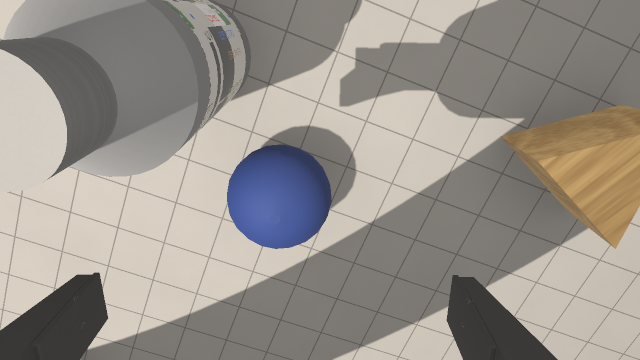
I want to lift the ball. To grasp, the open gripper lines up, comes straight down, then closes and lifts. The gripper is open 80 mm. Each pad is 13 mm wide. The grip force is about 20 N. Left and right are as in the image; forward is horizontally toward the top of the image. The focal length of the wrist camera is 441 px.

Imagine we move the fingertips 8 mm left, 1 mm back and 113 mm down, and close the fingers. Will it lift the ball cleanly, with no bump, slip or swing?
No.

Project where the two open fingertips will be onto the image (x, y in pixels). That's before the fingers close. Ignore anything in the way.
[197, 155] and [366, 156]

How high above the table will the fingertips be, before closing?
30 mm
